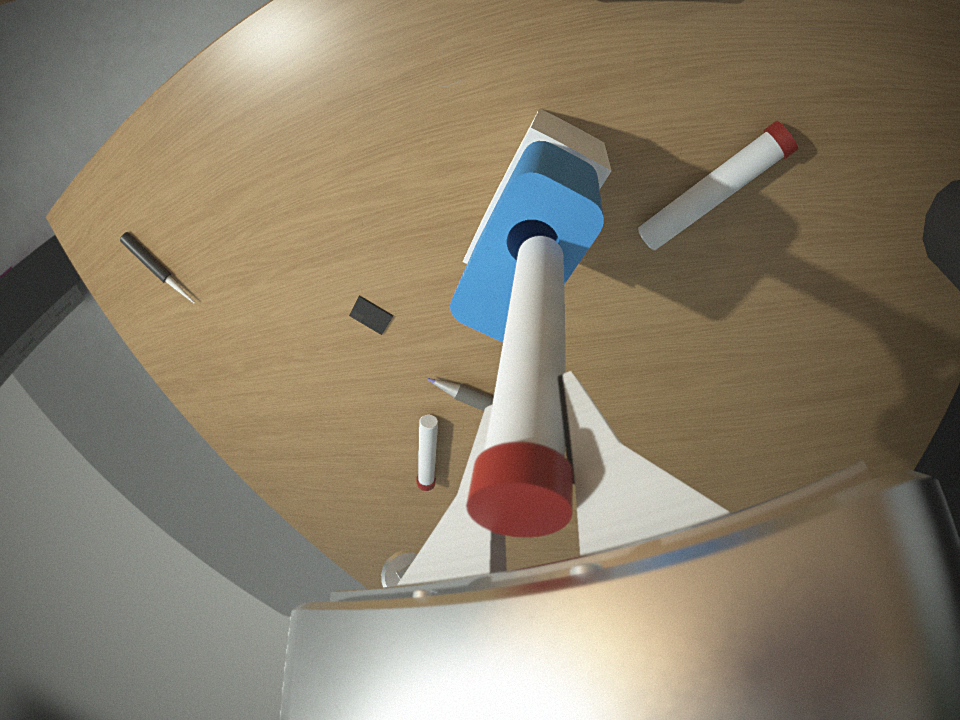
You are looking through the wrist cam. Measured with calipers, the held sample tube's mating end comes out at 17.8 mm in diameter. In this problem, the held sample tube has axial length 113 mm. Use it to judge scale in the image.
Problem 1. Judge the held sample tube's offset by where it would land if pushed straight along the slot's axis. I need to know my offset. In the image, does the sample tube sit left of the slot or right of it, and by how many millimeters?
Right of it, 3.9 mm
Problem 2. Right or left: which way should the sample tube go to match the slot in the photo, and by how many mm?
Left, 3.9 mm
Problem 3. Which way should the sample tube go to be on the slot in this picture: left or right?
left
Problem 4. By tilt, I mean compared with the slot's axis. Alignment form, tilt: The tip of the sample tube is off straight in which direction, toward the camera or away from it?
The tip is off straight by 2° away from the camera.
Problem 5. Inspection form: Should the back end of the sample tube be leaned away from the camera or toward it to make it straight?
The back end should be leaned 2° away from the camera.
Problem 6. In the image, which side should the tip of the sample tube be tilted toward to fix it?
Right
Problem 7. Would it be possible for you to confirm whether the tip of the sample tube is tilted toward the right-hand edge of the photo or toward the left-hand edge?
It is tilted toward the left-hand edge.
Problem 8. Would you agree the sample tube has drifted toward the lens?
No
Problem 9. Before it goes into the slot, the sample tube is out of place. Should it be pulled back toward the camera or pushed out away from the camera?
Pulled back
